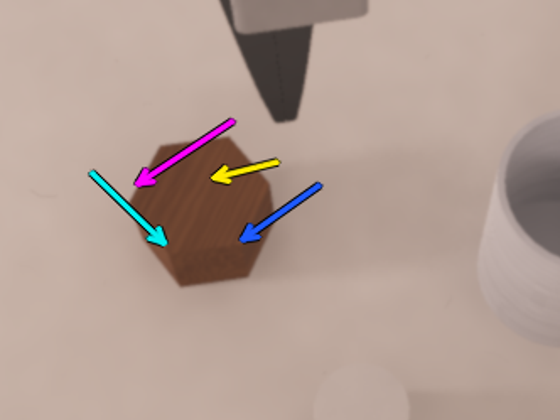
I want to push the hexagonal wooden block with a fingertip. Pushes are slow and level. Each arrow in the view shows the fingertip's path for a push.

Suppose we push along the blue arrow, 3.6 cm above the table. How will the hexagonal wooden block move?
It slides, and turns clockwise by about 25° (seen from above).
